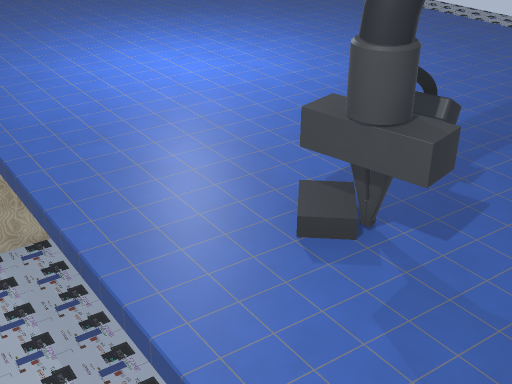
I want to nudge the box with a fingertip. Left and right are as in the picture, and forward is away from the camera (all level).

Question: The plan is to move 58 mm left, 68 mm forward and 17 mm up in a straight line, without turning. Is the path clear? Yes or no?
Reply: No
